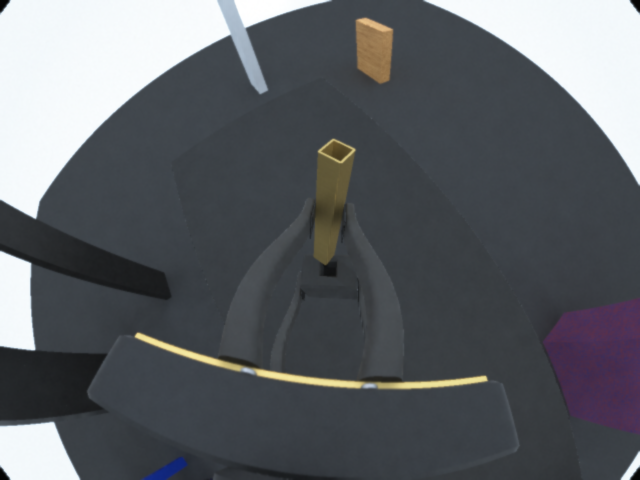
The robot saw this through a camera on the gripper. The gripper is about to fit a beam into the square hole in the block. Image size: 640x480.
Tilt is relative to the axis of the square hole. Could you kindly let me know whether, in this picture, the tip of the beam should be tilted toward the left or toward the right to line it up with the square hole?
The tip should be tilted toward the right.
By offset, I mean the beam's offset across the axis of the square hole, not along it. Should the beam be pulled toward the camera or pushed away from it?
pulled
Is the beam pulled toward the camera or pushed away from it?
pushed
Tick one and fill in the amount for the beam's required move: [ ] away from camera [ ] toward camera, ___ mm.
Toward camera, 11.4 mm
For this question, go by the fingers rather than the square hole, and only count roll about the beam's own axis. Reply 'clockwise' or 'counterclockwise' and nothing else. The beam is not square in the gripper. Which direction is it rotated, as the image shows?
clockwise
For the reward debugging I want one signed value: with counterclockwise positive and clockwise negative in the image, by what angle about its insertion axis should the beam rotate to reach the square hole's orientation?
31°
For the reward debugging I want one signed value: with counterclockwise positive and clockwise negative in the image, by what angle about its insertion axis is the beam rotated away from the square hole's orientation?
-31°
